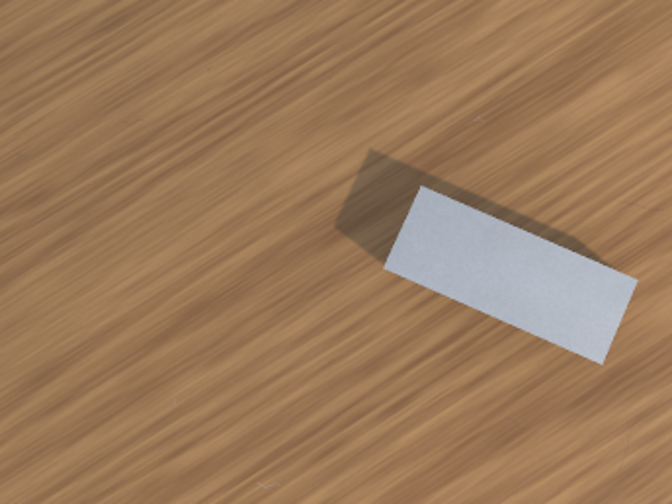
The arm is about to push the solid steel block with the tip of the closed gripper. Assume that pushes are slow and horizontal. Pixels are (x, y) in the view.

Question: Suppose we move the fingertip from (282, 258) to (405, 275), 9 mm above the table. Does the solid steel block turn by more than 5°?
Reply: No
